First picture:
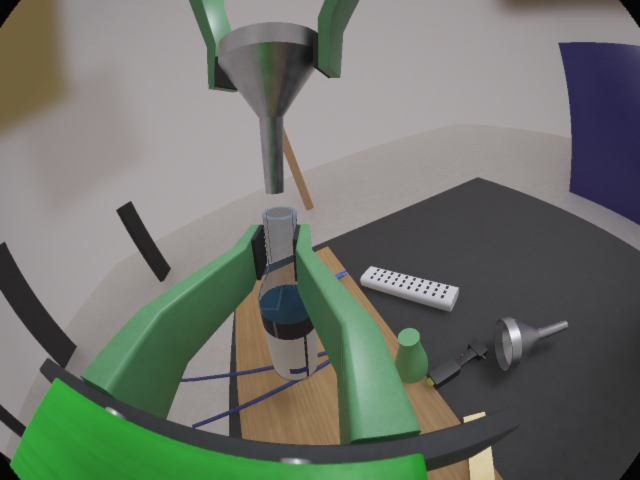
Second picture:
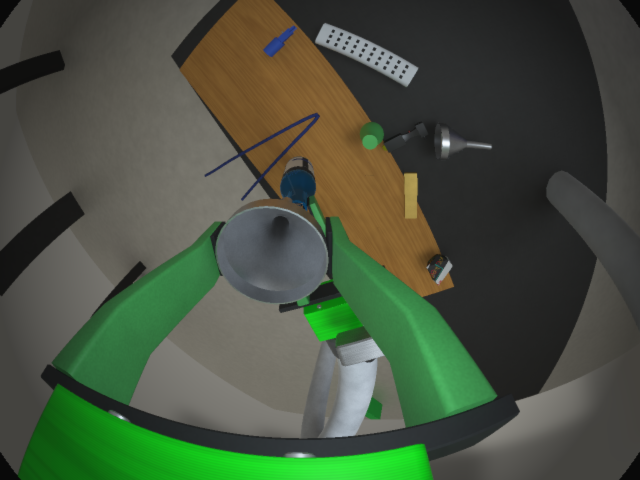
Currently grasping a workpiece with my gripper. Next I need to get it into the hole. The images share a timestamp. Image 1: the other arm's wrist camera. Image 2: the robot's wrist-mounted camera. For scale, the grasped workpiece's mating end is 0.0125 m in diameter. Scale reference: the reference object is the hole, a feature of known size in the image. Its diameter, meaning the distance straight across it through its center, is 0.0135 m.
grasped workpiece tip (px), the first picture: (274, 191)
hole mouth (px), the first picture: (279, 212)
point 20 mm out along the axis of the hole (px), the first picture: (276, 173)
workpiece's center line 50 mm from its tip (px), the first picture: (270, 98)
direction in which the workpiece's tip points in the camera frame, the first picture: [0.01, 0.91, 0.42]
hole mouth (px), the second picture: (296, 210)
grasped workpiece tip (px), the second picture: (286, 203)
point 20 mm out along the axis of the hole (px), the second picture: (295, 221)
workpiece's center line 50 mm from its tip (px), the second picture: (278, 231)
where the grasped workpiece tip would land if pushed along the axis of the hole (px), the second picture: (287, 199)
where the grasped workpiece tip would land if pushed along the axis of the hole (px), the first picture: (275, 204)
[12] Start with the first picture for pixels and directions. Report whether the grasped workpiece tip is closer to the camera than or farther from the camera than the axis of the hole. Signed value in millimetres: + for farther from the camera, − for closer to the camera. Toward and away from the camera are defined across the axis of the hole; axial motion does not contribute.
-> 12
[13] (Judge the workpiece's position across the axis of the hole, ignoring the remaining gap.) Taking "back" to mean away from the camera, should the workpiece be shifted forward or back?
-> forward
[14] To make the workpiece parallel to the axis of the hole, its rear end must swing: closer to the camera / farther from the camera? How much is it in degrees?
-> closer, 4°
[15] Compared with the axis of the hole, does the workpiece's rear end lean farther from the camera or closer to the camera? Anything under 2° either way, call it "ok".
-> farther
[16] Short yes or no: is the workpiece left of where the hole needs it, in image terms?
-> Yes
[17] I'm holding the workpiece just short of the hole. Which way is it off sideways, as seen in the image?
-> Left.
